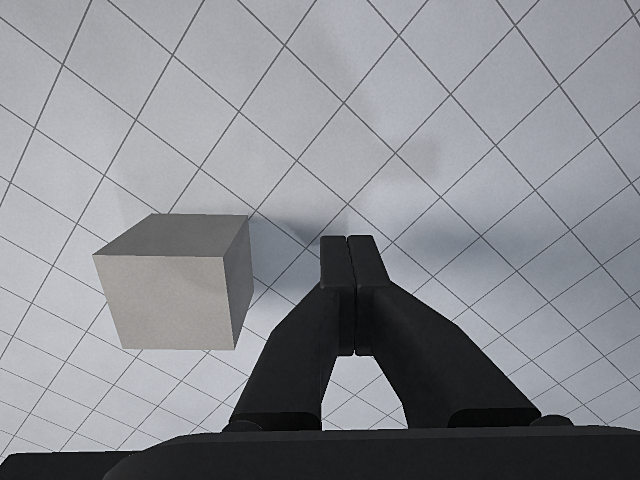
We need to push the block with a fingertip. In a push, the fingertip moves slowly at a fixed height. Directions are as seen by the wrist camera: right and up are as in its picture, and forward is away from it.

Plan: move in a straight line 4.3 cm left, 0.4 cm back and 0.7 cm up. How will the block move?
It slides, and turns counterclockwise by about 20° (seen from above).

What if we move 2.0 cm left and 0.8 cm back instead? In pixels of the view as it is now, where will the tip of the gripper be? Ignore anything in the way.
(280, 268)
